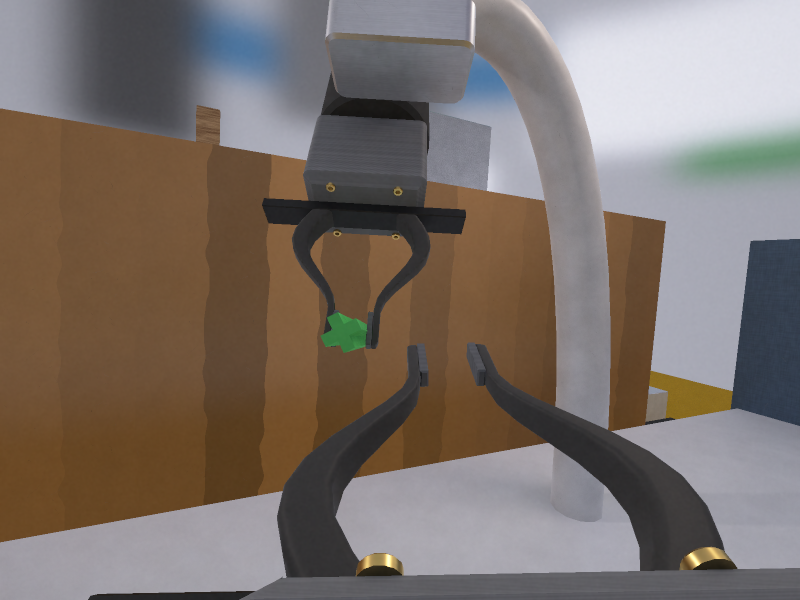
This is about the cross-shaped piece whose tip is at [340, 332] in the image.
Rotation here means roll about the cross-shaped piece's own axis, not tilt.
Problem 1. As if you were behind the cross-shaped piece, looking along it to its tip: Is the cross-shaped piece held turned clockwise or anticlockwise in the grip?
clockwise
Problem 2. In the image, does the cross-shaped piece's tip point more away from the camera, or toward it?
toward
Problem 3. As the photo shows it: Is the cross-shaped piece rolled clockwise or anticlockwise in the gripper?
anticlockwise
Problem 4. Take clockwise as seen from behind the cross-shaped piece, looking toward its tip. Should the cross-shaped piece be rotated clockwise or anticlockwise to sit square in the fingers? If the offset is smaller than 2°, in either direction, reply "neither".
anticlockwise
